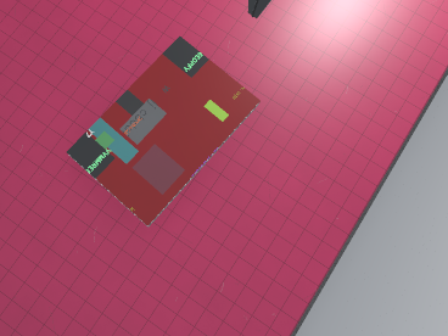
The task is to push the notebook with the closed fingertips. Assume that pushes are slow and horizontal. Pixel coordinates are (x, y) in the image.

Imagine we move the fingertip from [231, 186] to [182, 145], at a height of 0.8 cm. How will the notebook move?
It slides along with almost no turn.
